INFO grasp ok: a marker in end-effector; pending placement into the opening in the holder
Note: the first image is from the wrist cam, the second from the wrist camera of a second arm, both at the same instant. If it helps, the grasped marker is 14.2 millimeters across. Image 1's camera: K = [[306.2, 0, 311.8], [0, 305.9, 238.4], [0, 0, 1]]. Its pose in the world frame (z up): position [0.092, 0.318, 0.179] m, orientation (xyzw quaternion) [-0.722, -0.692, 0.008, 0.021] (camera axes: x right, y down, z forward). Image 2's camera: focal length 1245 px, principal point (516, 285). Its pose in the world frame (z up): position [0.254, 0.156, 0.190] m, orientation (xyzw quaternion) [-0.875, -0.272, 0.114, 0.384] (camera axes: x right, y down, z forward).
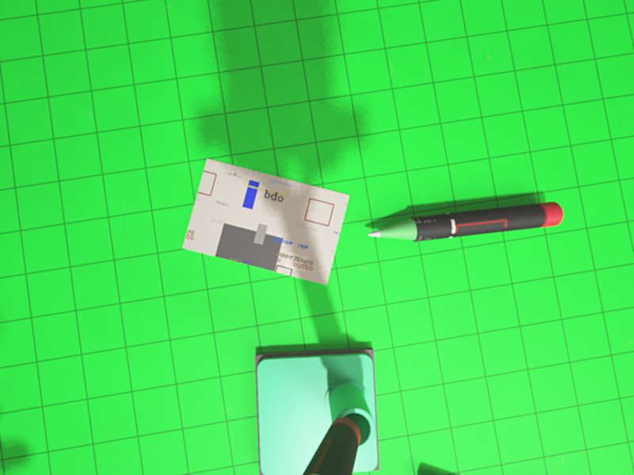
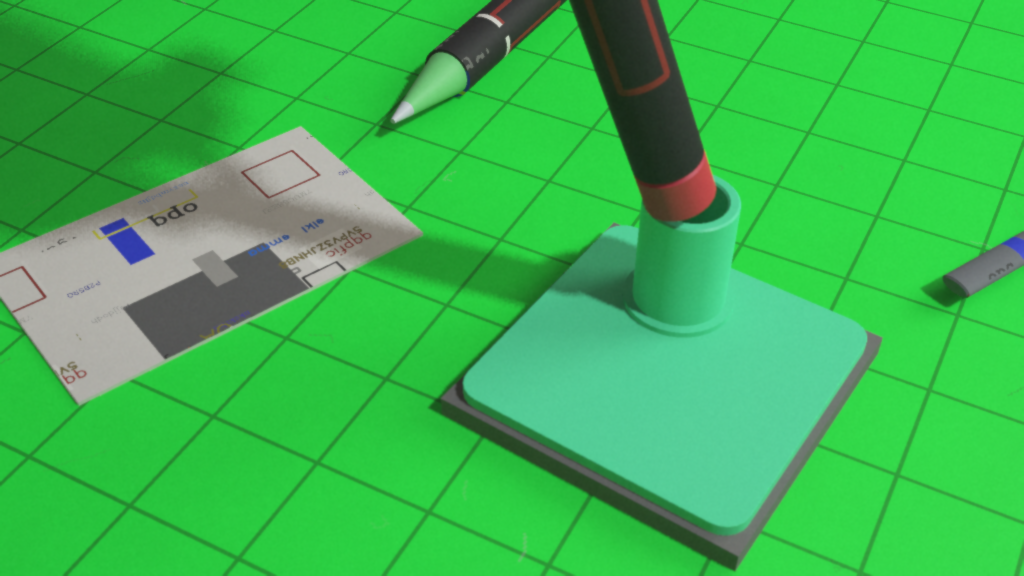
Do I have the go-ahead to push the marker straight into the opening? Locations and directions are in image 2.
Not yet. Tilt the marker's tail end 19° right and 6° to the far side, pivoting on its leading end. Move the marker 2 mm right and 5 mm to the far side. Then push it straight in.
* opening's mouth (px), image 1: (354, 429)
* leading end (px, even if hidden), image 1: (344, 434)
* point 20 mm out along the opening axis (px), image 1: (362, 459)
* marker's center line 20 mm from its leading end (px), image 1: (338, 450)
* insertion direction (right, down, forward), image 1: [-0.02, 0.04, 1.00]
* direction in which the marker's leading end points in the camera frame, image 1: [0.22, 0.29, 0.93]
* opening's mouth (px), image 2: (691, 198)
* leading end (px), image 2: (681, 199)
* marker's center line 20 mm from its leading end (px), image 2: (654, 121)
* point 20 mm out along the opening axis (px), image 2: (702, 115)
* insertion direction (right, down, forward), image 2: [-0.01, 0.73, 0.68]
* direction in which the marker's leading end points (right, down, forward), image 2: [0.33, 0.67, 0.67]
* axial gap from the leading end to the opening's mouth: 3 mm
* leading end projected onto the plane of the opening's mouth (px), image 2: (679, 212)
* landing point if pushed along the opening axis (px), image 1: (343, 430)
